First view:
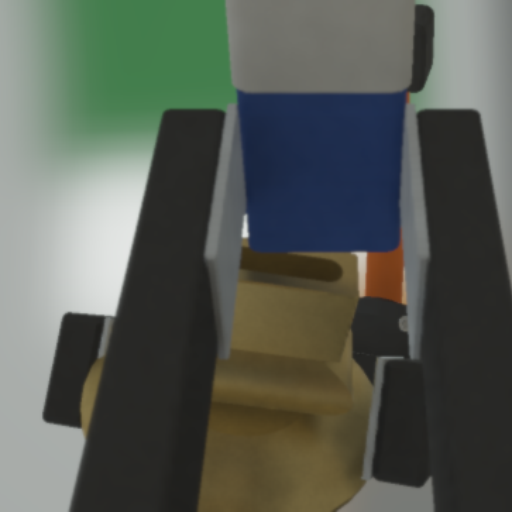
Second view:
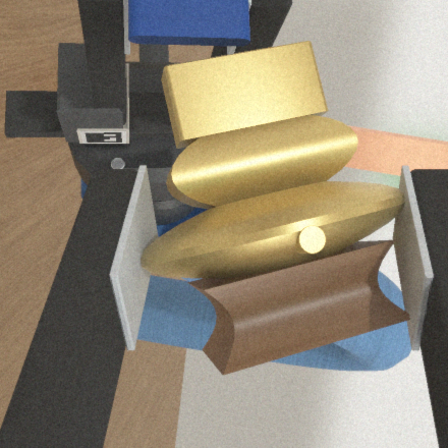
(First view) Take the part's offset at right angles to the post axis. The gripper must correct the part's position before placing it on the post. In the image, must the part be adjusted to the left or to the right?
To the right
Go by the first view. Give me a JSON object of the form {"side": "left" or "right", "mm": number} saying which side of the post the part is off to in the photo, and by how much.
{"side": "left", "mm": 10}
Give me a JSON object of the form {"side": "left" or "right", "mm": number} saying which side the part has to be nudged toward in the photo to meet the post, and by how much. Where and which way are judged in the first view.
{"side": "right", "mm": 10}
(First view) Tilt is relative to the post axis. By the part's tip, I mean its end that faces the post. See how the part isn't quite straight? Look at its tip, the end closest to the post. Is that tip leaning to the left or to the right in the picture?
Right
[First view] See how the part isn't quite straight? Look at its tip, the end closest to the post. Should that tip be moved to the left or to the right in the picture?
Left
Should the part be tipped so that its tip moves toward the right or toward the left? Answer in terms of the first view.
Its tip should move toward the left.
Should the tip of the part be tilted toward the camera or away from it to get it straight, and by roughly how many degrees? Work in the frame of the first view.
Toward the camera, 2°
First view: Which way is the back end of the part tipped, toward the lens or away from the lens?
Toward the lens
